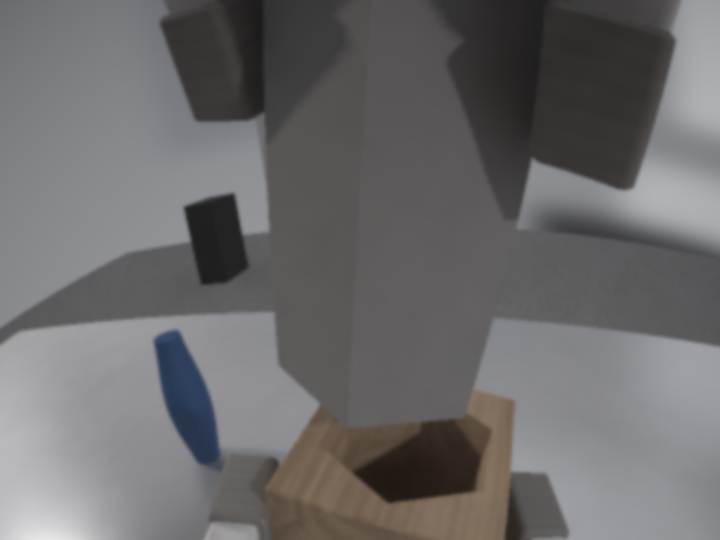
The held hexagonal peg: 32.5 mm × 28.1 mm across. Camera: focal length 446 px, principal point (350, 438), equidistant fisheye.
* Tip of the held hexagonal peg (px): (384, 357)
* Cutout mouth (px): (411, 437)
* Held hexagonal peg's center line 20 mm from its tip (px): (398, 236)
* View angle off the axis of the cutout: 50 degrees
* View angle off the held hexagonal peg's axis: 53 degrees
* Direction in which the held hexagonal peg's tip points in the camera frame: [-0.04, 0.67, 0.74]
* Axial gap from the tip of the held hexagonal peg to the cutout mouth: 16 mm
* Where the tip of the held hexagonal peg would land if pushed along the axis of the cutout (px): (374, 436)
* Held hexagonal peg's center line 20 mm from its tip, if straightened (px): (399, 231)
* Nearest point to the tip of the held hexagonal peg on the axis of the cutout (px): (426, 359)

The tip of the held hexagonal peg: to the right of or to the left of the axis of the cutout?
Left

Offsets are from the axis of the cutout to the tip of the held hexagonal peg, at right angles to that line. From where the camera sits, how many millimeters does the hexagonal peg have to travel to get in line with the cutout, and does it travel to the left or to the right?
7 mm, to the right

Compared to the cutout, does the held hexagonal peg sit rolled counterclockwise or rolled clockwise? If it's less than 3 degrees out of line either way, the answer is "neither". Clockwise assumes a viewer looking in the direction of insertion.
neither

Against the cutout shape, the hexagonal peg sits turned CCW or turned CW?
CW

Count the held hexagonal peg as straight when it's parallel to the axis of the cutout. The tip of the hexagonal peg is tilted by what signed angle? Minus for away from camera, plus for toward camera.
-6°
